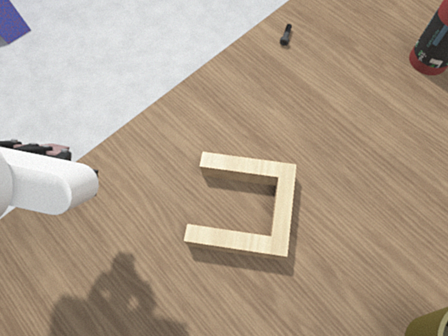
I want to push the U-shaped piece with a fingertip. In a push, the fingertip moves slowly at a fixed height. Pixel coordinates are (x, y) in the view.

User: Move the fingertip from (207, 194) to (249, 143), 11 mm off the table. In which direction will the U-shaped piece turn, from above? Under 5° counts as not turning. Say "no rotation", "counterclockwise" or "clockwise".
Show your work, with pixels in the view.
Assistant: In the view, it goes mostly up.
The center of mass is at (251, 206).
The push's line passes left of the center of mass.
Pushing up, left of the center of mass, turns it clockwise.
Answer: clockwise
